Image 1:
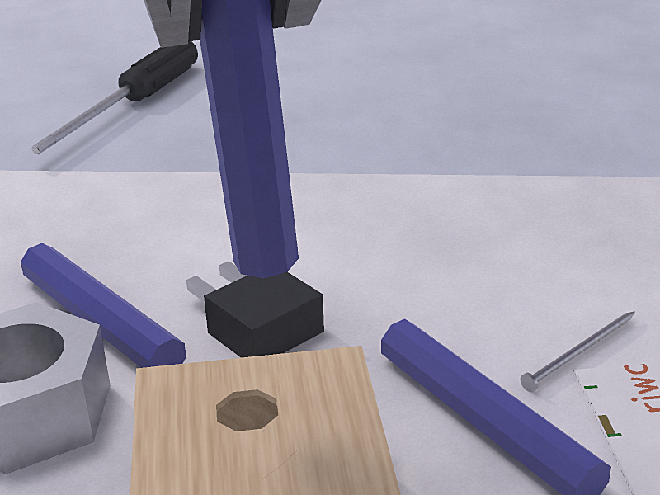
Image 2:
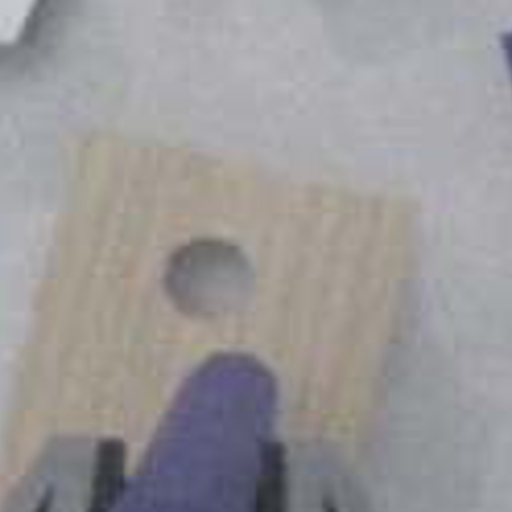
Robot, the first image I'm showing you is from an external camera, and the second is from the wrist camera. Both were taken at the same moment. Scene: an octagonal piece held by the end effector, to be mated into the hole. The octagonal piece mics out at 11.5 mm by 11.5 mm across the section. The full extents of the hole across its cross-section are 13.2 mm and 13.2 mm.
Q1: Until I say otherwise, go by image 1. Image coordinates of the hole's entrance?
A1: x=247, y=409
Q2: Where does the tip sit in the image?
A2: x=266, y=260
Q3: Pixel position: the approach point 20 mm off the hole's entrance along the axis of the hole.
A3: x=240, y=335
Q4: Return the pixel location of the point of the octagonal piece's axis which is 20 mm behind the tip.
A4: x=253, y=166
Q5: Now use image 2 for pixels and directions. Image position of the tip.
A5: x=231, y=395
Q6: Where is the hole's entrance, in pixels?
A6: x=208, y=279
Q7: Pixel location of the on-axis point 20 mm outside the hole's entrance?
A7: x=204, y=298
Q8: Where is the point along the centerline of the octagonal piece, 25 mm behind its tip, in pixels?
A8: x=215, y=440
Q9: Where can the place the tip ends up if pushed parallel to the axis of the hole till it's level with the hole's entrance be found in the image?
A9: x=235, y=337
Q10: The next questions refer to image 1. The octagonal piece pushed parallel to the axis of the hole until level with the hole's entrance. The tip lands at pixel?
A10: x=278, y=431
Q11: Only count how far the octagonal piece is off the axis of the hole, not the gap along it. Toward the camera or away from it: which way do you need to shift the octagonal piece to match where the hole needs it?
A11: Away
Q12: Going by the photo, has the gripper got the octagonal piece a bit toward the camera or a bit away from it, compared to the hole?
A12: A bit toward the camera, 8.0 mm.
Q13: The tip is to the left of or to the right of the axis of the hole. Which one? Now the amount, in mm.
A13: right, 6.2 mm
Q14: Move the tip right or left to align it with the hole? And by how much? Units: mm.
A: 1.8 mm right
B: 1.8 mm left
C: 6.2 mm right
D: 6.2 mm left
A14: D
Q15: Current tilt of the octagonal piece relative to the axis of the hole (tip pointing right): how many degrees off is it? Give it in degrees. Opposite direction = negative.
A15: 3
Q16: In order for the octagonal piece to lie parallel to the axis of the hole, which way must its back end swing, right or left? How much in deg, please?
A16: right, 3°
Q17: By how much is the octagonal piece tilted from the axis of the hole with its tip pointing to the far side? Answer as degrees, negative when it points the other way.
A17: 0
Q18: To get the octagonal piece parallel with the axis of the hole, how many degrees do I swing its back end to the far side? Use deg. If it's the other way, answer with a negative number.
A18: 0
